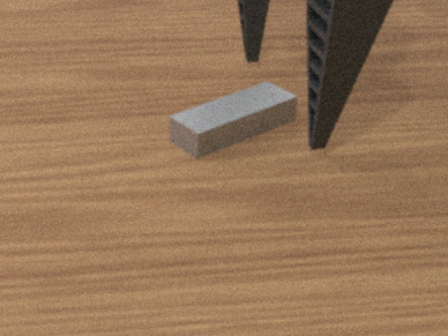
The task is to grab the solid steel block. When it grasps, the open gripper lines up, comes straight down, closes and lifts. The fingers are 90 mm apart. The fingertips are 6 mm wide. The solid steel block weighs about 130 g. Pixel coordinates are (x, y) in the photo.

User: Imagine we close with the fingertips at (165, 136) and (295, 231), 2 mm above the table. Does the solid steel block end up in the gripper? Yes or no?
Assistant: No
